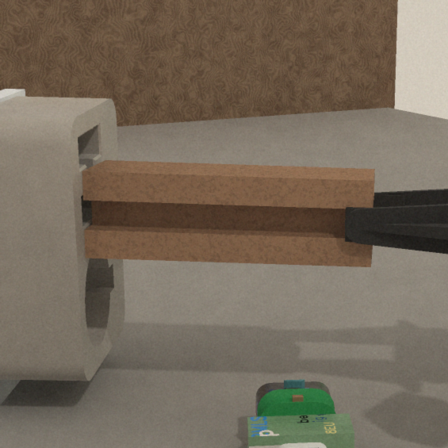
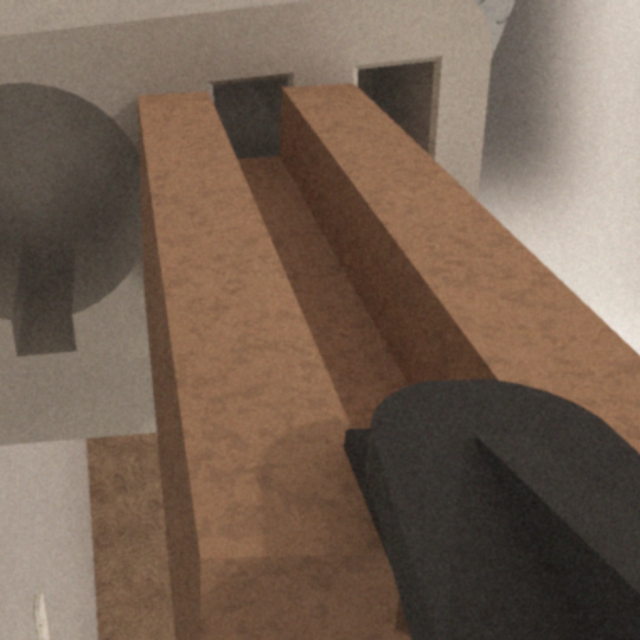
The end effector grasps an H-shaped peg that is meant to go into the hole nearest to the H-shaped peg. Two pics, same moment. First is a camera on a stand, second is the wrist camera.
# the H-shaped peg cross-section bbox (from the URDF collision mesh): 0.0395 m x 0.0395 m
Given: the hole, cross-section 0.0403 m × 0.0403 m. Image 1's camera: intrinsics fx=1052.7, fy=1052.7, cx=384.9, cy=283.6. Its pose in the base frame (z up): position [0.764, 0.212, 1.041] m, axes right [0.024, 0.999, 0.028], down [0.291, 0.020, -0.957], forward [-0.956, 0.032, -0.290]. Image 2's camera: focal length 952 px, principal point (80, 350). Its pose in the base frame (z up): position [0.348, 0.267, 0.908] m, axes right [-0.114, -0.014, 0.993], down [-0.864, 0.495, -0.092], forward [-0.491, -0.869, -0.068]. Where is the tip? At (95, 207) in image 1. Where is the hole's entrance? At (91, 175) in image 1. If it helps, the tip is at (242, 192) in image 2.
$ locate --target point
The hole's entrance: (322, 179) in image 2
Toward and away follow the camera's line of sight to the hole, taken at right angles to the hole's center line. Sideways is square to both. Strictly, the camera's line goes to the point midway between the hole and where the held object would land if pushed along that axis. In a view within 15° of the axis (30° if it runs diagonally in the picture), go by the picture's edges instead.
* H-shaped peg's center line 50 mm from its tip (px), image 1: (202, 211)
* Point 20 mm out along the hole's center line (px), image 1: (135, 176)
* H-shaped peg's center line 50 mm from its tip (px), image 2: (286, 301)
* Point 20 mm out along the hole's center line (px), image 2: (346, 218)
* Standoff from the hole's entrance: 0.9 mm
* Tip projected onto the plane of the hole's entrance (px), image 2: (242, 190)
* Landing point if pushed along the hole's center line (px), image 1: (93, 207)
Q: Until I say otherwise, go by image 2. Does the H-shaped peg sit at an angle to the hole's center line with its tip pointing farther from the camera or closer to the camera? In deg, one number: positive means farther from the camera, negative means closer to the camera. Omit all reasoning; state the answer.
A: 2
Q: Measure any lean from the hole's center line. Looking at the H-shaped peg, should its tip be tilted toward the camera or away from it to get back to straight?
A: toward
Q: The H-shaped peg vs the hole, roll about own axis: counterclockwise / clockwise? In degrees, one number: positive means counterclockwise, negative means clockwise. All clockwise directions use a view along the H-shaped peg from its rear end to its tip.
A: -3
